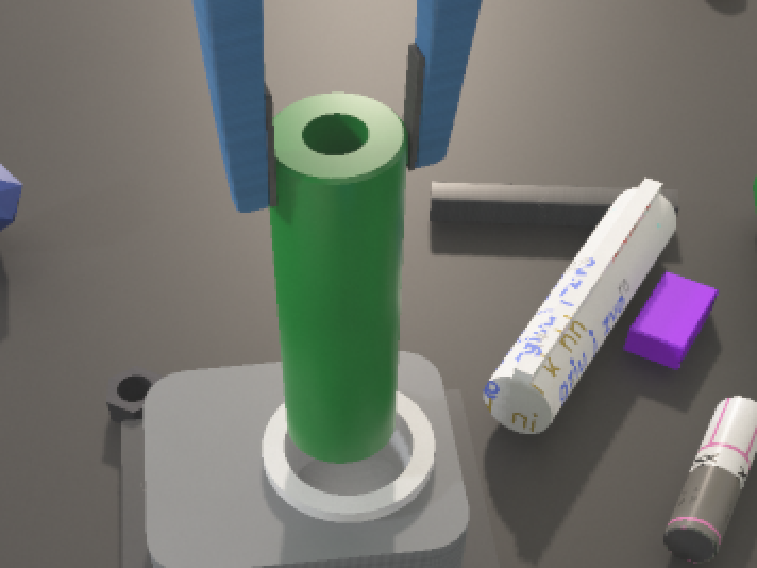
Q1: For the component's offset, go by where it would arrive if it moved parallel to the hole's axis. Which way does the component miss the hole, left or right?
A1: left
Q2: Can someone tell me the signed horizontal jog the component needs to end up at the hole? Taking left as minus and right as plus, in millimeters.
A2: +1.7 mm
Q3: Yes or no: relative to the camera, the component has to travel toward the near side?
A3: Yes
